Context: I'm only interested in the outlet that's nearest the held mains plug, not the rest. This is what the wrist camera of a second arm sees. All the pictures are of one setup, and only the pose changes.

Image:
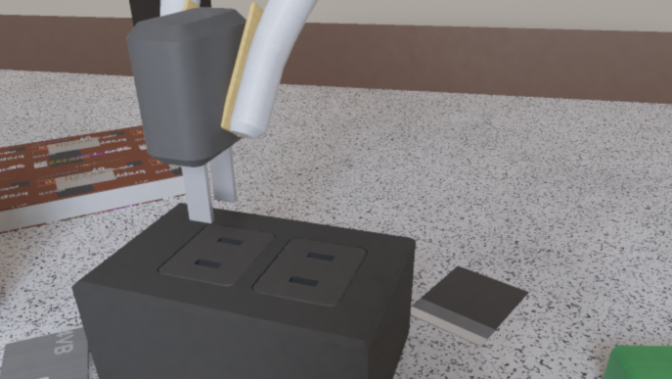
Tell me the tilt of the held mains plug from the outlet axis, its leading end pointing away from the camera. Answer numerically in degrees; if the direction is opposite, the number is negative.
-0.1
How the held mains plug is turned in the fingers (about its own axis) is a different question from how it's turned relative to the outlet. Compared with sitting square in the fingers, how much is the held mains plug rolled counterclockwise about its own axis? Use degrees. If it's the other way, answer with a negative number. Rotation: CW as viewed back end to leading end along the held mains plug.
9.8
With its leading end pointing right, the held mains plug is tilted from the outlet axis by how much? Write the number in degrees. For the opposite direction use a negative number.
-0.2

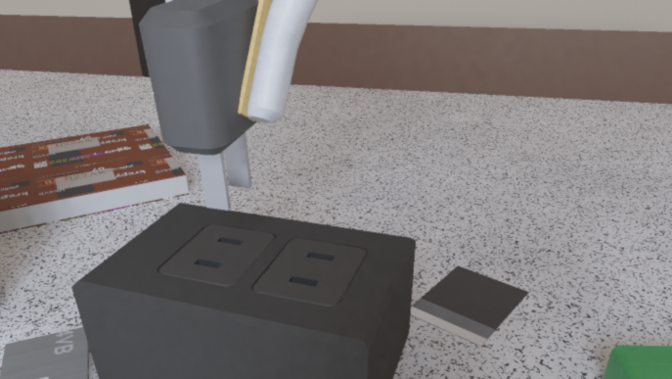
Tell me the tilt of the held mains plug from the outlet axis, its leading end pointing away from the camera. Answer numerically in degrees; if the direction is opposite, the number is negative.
2.5
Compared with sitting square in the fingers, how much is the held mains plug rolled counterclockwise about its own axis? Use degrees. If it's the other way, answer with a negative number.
6.9
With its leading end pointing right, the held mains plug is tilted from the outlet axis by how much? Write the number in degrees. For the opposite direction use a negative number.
1.5

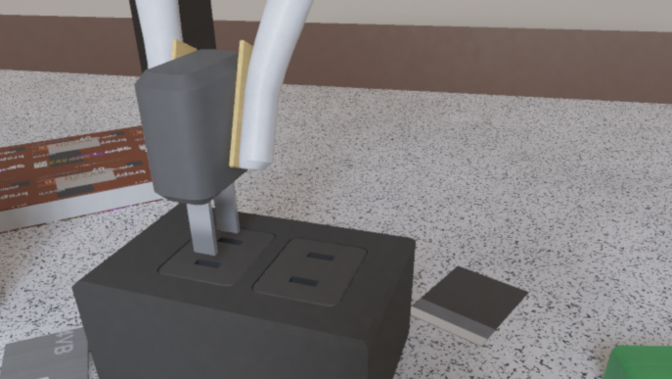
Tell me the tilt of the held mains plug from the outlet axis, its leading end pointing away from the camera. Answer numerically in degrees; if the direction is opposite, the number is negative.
0.0
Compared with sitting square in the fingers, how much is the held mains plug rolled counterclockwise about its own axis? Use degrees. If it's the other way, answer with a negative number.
0.1
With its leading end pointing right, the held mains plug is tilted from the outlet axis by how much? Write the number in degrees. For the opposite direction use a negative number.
-0.2

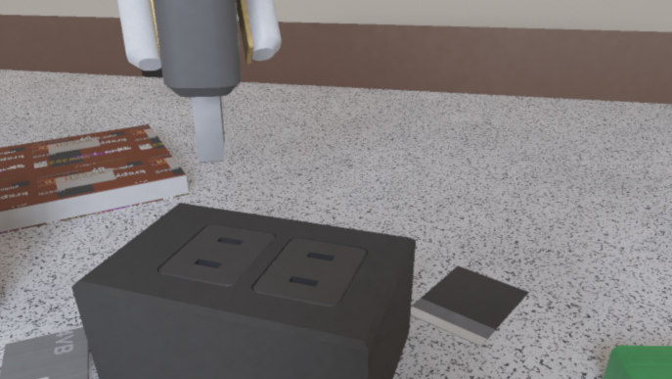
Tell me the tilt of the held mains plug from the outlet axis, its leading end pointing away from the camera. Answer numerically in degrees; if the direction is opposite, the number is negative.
1.0
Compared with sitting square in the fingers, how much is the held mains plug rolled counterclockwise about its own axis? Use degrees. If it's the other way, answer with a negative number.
-7.4
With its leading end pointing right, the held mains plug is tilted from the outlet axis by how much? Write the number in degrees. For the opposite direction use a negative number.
-1.7
